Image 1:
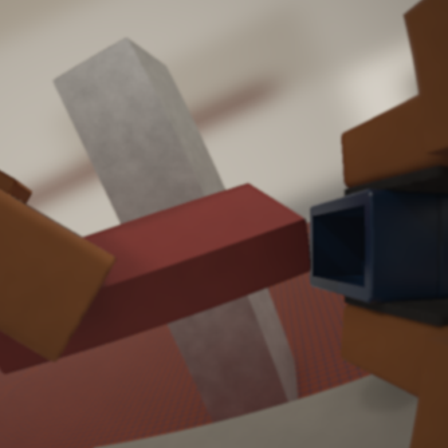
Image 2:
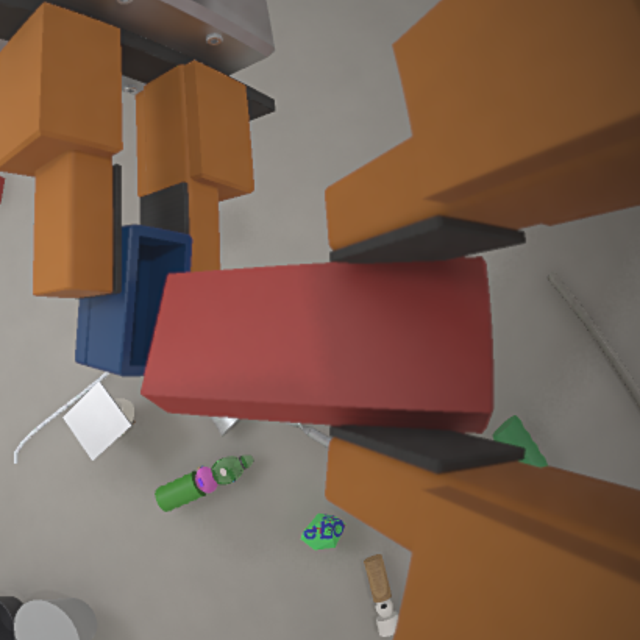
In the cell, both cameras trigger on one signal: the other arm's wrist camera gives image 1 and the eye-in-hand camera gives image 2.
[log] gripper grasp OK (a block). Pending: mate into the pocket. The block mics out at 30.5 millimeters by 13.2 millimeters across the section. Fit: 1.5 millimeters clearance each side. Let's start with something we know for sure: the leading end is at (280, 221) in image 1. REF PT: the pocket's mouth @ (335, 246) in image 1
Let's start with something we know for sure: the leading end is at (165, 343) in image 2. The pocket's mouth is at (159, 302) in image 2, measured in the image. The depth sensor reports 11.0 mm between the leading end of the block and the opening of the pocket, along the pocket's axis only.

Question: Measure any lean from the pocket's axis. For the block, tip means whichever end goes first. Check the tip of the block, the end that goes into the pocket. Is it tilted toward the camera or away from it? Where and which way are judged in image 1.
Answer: Away from it

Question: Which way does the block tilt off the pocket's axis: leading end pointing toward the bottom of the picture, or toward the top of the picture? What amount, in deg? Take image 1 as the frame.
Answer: 18.2° up

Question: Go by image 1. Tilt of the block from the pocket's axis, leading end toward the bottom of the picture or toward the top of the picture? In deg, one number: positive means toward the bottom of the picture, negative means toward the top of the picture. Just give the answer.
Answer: -18.2

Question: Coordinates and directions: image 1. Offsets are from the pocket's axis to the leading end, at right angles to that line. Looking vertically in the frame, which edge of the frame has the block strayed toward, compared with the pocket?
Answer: The top edge

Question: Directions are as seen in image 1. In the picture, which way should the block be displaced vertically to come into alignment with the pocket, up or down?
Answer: Down

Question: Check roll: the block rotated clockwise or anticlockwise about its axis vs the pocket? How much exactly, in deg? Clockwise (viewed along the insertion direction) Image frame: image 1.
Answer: 24.4° clockwise

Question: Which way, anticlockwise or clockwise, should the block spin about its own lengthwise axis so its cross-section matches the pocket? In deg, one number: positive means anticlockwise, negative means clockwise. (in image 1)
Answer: 24.4

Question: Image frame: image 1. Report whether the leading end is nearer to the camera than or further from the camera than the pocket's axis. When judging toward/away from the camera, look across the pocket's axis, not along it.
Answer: further

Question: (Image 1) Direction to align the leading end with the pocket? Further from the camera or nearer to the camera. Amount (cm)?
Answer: 0.97 cm nearer

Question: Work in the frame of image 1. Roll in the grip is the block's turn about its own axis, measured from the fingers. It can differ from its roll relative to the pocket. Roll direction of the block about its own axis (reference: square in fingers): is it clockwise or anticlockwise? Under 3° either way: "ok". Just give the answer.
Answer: clockwise
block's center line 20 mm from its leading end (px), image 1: (206, 247)
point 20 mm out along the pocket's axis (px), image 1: (252, 246)
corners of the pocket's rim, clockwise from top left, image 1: (312, 215), (364, 204), (364, 287), (312, 276)
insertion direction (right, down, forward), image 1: [0.99, 0.00, -0.12]
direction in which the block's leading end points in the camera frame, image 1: [0.95, -0.32, 0.01]
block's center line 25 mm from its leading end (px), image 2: (264, 343)
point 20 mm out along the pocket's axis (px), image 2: (213, 307)
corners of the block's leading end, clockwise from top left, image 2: (166, 279), (187, 301), (164, 408), (140, 391)
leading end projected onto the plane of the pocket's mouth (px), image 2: (137, 338)
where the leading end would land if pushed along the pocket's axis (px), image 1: (321, 221)
